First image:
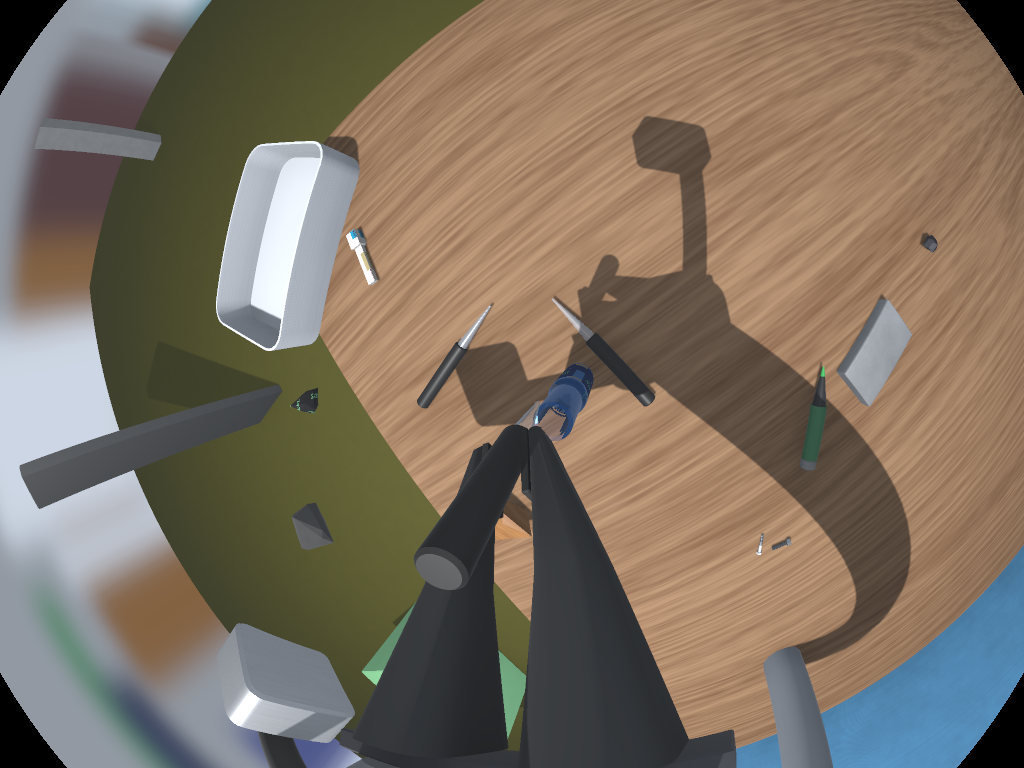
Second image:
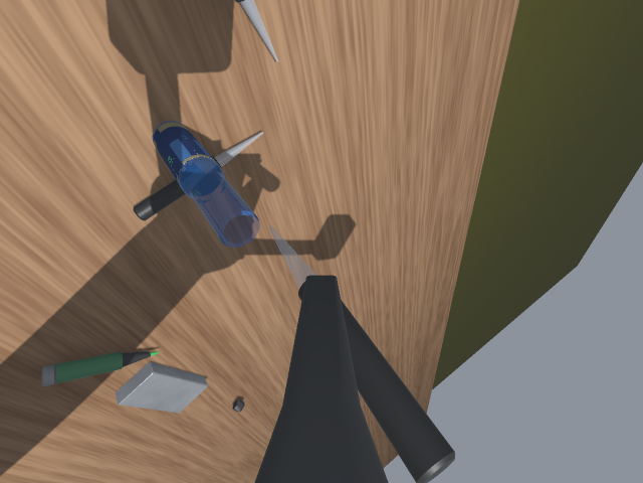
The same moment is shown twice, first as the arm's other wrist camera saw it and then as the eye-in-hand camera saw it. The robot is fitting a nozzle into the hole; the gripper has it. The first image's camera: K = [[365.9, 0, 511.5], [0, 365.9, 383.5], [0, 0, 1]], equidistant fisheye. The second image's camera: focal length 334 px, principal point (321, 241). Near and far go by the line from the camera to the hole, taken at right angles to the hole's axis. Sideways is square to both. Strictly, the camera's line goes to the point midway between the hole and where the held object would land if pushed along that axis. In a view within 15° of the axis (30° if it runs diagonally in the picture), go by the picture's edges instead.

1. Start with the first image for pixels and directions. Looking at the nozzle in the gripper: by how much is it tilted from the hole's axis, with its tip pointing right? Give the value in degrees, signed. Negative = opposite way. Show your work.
Tip at (538, 402)
50 mm back along its center line: (510, 450)
If it were straight, that would be at (505, 439)
The difference has a component of 4.9 px right
At about 2.99 px/mm, that's 4.9 / 2.99 = 1.6 mm
Its back end leans asin(1.6 / 50) = 2° that way, so its tip points left
Final answer: -2
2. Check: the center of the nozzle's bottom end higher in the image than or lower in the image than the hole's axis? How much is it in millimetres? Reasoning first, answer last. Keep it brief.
Tip at (538, 402), hole at (552, 421)
Gap along the axis ≈ 6.4 mm
Pushed straight in, it lands at (541, 399)
Its miss has a component of 21.7 px up in the image
Scale that way ≈ 2.06 px/mm
Offset = 21.7 / 2.06 = 10.5 mm
Final answer: Higher, 10.5 mm
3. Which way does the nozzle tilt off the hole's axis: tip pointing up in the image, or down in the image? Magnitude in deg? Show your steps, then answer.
Tip at (538, 402)
50 mm back along its center line: (510, 450)
If it were straight, that would be at (505, 439)
The difference has a component of 11.0 px down in the image
At about 2.88 px/mm, that's 11.0 / 2.88 = 3.8 mm
Its back end leans asin(3.8 / 50) = 4° that way, so its tip points up in the image
Final answer: Up, 4°
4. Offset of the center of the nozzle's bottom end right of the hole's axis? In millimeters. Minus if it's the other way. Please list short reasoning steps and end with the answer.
Tip at (538, 402), hole at (552, 421)
Gap along the axis ≈ 6.4 mm
Pushed straight in, it lands at (541, 399)
Its miss has a component of 12.1 px left
Scale that way ≈ 2.11 px/mm
Offset = 12.1 / 2.11 = 5.7 mm
Final answer: -5.7
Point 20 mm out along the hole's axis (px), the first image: (544, 435)
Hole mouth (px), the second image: (240, 229)
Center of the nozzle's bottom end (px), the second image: (270, 227)
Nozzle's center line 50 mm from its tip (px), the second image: (323, 304)
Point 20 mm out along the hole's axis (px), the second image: (259, 255)
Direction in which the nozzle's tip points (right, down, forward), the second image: [-0.48, -0.57, 0.67]
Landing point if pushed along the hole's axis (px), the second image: (264, 219)
